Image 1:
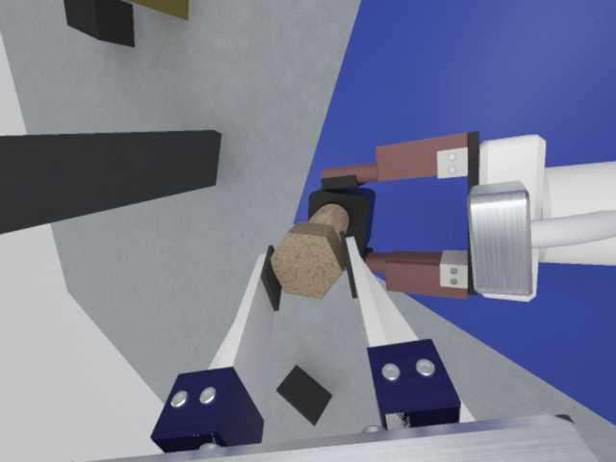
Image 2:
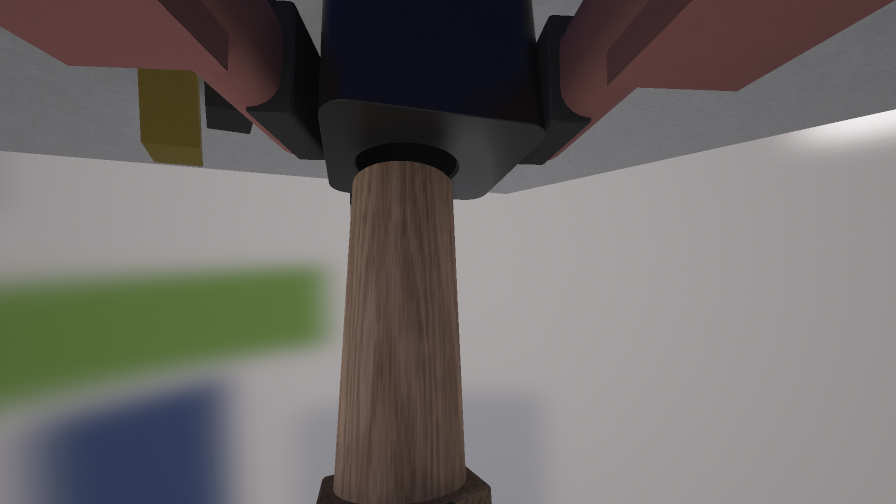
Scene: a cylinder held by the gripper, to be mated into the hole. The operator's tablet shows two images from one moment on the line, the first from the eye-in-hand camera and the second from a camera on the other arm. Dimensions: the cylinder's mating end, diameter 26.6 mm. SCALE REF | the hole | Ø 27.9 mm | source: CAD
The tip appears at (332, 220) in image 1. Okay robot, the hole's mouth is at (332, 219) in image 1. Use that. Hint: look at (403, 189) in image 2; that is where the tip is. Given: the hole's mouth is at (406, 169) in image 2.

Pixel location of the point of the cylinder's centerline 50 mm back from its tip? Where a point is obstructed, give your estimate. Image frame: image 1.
(320, 240)
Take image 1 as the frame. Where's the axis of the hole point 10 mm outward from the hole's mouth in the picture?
(328, 222)
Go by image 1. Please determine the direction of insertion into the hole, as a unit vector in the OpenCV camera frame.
[0.36, -0.30, 0.88]
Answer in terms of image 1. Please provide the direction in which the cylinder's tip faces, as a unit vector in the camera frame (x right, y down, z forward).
[0.23, -0.28, 0.93]
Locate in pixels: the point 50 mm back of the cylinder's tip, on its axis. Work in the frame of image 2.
(402, 387)
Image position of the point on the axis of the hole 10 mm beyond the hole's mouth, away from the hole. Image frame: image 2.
(407, 203)
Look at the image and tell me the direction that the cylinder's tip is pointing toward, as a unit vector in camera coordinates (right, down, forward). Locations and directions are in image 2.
[-0.04, -0.95, 0.32]
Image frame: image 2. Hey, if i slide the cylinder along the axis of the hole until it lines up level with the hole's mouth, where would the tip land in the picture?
(403, 166)
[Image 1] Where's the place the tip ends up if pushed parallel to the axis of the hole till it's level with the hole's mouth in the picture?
(334, 218)
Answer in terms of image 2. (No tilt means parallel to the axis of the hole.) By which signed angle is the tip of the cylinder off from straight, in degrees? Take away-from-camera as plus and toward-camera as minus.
+8°
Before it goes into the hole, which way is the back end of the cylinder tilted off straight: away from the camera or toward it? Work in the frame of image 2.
The back end is tilted 8° toward the camera.
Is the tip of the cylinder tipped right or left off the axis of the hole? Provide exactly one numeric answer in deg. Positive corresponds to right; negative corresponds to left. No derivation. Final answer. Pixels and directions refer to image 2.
+1
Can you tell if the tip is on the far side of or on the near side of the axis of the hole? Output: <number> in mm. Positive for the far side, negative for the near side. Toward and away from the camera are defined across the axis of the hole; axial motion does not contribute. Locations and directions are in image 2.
-1.8
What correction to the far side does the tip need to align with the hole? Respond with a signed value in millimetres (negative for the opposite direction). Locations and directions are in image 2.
+1.8
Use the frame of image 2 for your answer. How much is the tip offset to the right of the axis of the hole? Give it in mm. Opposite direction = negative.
-1.0
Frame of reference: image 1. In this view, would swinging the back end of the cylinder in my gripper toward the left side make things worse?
No
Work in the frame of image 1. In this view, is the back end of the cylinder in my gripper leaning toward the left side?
No
